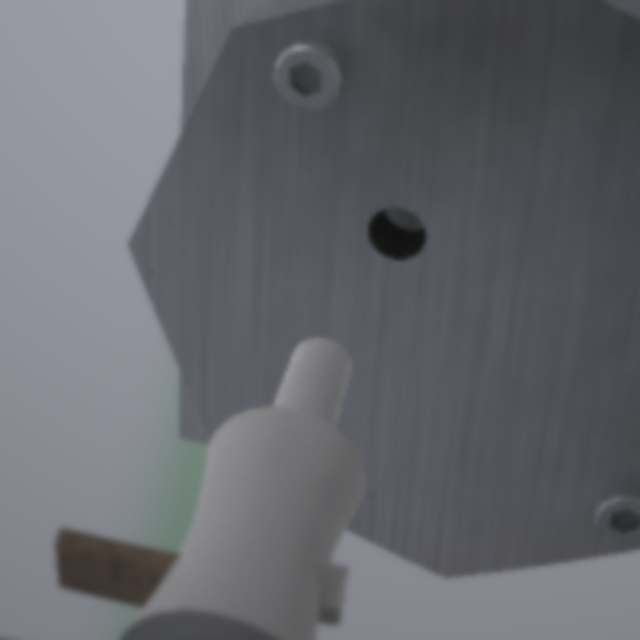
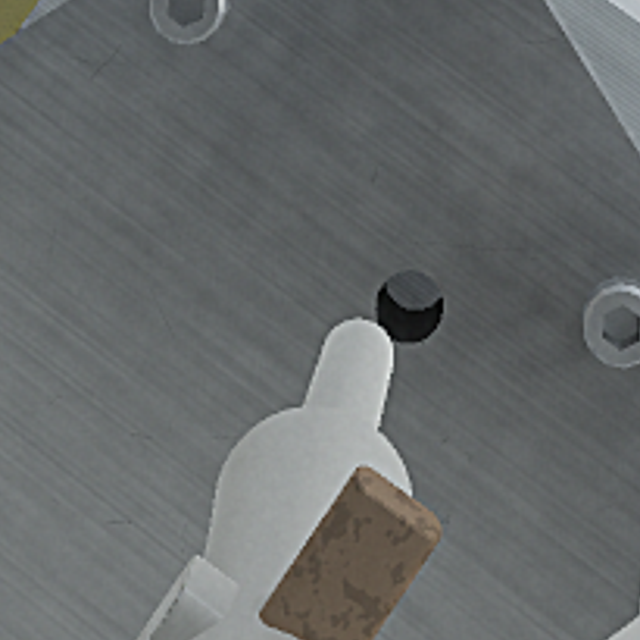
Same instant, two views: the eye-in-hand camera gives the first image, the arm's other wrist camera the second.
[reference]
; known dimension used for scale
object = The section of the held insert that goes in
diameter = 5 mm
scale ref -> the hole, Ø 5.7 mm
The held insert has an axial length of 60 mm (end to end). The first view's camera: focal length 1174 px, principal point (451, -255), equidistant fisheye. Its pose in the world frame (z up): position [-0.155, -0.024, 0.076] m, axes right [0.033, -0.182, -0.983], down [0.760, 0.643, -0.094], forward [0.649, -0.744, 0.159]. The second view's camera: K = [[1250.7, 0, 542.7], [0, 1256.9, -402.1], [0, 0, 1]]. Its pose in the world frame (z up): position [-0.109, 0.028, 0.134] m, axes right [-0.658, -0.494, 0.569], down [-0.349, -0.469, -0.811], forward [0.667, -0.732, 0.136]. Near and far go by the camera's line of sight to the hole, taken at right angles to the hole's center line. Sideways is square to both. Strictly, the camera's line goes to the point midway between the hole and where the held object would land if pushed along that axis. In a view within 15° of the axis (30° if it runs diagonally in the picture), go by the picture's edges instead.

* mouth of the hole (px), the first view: (396, 234)
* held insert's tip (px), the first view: (322, 362)
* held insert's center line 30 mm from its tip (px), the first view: (244, 593)
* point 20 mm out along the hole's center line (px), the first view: (345, 337)
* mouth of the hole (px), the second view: (409, 306)
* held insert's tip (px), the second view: (358, 354)
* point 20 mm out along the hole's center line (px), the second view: (383, 424)
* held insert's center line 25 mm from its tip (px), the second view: (279, 627)
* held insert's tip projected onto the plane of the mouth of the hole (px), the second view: (387, 257)
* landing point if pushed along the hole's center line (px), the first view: (372, 264)
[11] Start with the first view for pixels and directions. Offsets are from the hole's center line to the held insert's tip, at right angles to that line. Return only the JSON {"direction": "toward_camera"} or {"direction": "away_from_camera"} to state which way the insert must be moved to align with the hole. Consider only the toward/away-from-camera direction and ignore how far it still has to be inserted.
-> {"direction": "toward_camera"}
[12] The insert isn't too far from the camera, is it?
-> Yes, it is.
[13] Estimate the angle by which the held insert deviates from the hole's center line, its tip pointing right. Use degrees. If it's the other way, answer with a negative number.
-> -5
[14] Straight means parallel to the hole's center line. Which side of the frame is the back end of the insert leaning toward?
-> Right
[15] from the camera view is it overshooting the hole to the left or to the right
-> to the left
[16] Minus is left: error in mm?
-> -0.8 mm
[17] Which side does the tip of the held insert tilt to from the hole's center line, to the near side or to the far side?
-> far side
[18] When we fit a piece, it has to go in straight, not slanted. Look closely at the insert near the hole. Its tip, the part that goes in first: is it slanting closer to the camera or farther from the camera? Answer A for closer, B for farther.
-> B
